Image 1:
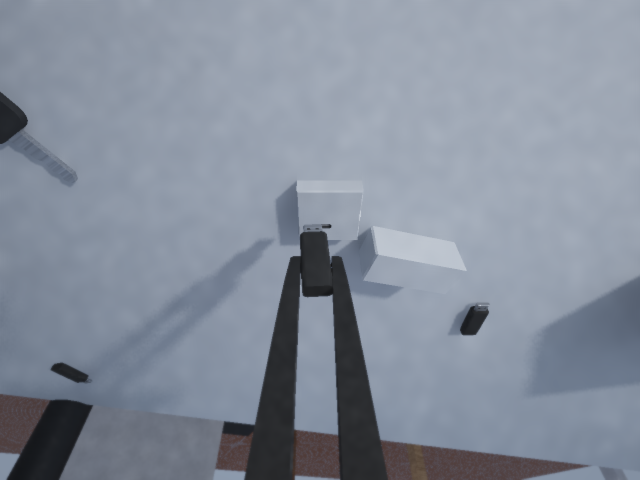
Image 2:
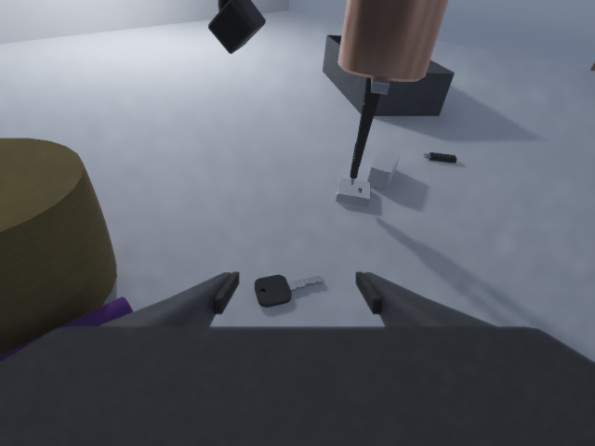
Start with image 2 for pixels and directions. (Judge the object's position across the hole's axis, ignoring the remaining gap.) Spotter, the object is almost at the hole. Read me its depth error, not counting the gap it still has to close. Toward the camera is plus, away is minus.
+5.3 mm
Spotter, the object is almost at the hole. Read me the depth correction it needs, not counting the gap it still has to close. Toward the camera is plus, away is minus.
-5.3 mm
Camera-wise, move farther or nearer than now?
Farther
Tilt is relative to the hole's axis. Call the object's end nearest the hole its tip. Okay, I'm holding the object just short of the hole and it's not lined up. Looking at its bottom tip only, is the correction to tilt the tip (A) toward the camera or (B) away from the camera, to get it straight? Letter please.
B
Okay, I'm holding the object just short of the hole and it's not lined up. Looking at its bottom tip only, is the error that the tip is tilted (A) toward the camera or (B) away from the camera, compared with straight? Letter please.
A
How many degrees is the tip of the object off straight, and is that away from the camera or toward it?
3°, toward the camera
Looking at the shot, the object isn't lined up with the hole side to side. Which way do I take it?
Right
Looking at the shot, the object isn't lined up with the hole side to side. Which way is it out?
Left
